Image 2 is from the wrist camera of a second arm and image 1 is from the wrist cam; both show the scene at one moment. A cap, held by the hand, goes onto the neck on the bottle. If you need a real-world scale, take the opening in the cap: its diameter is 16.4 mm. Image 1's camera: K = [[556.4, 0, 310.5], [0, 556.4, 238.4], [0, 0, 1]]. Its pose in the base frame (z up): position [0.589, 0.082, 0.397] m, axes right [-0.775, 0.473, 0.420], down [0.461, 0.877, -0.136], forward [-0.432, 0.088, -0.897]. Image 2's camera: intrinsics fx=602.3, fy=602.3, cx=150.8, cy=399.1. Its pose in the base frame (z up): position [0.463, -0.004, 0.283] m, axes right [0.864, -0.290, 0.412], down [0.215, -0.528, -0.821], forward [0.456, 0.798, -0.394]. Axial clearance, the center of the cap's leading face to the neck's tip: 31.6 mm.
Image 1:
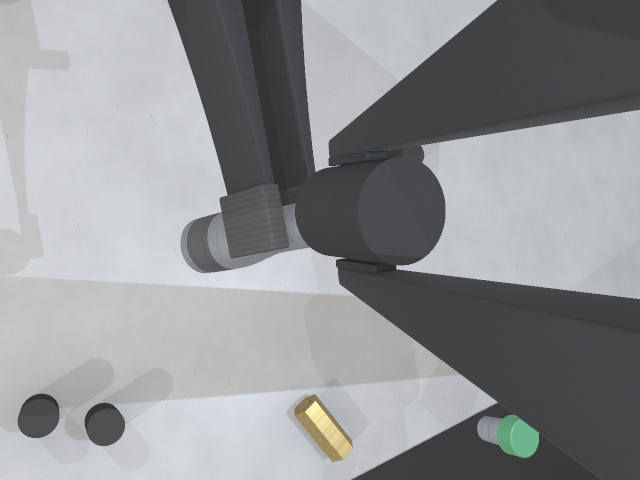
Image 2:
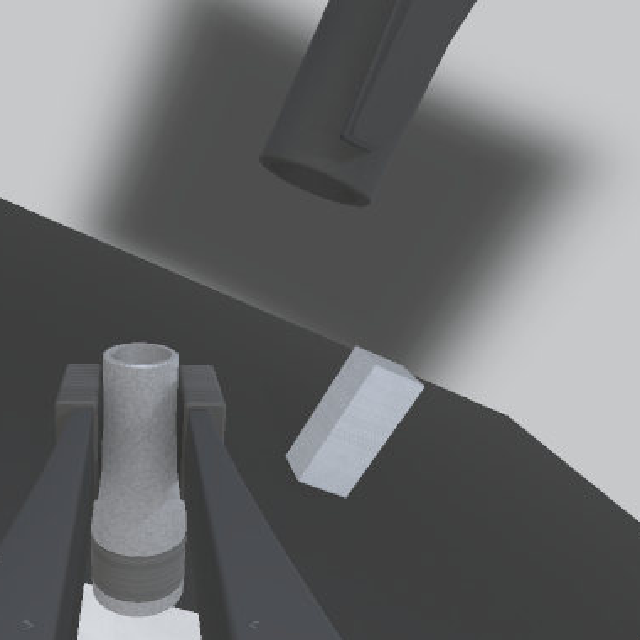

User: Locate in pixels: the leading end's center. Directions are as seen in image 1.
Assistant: (334, 211)
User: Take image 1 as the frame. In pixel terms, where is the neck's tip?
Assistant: (314, 222)
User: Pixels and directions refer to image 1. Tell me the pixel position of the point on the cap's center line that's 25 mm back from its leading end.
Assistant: (399, 211)
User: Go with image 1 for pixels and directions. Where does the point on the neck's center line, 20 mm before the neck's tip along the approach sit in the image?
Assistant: (366, 212)
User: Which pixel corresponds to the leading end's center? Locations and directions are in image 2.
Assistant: (313, 182)
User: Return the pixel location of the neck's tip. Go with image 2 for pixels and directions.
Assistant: (140, 353)
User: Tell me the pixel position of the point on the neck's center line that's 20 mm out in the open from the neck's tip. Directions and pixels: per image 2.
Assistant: (142, 247)
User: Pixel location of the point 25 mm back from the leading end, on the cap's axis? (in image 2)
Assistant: (382, 34)
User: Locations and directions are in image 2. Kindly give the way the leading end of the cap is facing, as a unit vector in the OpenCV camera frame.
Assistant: [-0.39, 0.89, 0.23]
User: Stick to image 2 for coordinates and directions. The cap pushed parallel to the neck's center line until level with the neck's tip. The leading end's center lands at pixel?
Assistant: (293, 356)
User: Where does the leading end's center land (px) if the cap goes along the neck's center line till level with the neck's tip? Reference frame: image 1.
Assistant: (243, 231)
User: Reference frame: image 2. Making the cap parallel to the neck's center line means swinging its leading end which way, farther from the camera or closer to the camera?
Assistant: Farther
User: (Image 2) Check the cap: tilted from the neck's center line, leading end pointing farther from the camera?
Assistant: No
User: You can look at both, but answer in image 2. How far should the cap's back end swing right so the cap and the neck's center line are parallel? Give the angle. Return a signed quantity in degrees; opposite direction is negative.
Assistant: -21
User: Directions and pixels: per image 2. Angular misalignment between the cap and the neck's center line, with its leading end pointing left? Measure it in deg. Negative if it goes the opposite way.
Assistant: 21
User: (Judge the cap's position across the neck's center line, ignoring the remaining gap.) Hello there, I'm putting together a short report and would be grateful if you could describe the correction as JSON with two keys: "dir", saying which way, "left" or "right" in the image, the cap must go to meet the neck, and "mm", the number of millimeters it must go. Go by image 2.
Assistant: {"dir": "left", "mm": 29.3}
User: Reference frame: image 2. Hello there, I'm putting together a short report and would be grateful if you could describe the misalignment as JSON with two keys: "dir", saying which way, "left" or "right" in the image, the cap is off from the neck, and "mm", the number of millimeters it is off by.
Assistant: {"dir": "right", "mm": 29.3}
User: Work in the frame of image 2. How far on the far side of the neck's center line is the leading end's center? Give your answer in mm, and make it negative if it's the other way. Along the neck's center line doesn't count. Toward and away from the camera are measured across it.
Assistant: 3.8
